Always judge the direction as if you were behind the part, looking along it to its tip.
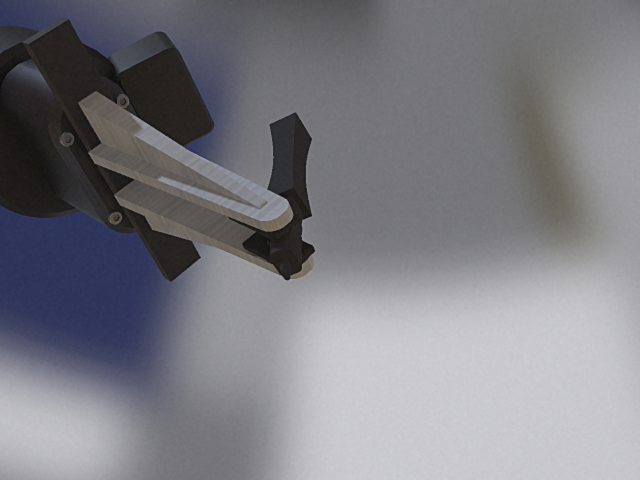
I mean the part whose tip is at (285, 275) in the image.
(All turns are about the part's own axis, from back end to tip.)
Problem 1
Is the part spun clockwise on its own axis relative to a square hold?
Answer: Yes
